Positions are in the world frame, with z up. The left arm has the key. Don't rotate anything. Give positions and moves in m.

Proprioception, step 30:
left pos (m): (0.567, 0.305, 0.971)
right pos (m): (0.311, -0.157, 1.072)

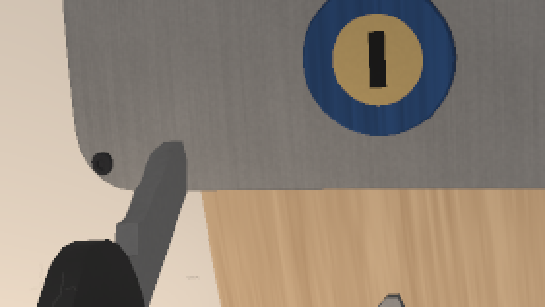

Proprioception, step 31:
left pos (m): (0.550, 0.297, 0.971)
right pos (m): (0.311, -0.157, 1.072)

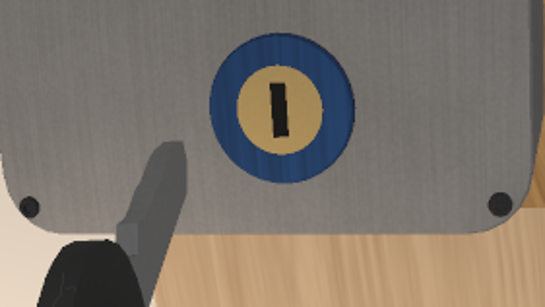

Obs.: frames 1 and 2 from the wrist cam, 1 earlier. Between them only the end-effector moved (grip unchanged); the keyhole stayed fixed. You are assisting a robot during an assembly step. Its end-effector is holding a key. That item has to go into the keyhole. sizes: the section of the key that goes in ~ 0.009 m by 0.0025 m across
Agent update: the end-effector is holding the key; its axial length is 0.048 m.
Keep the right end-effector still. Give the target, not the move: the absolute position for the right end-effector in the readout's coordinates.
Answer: (0.311, -0.157, 1.072)
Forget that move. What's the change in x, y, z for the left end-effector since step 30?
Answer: (-0.017, -0.008, 0.000)
